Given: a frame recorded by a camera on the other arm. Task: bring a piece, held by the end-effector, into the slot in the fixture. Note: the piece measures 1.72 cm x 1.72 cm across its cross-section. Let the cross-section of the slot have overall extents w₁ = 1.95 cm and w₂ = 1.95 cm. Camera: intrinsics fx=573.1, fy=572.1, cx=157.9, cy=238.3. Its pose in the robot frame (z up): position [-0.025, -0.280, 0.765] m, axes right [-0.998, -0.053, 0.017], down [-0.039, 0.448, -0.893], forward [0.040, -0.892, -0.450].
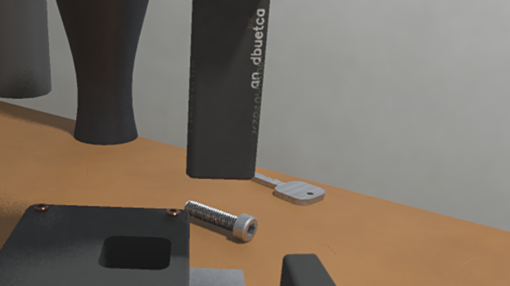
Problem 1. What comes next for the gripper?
Swing the piece's back end 3° towards the camera, pivoting on its bottom. Shift the piece 21.7 mm left and 0.9 mm towards the camera. Then slide it straight in.
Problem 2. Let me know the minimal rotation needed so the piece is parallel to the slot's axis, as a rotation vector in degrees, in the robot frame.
[-3, 0, 0]
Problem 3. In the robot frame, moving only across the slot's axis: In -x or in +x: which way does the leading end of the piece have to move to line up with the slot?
+x
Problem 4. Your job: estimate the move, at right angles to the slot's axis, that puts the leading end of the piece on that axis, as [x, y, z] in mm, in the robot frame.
[21.7, 1.2, 0.0]
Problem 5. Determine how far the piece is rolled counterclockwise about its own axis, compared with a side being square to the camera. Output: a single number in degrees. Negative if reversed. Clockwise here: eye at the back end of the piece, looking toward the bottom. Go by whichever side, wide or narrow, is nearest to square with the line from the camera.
4
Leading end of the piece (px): (219, 170)
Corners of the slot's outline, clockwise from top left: (105, 235), (171, 237), (169, 270), (96, 267)
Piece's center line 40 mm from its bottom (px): (229, 4)
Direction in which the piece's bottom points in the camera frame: [-0.02, 0.91, 0.41]
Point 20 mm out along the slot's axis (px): (135, 185)
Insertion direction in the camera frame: [-0.02, 0.89, 0.45]
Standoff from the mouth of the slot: 24.5 mm
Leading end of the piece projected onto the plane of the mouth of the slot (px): (213, 253)
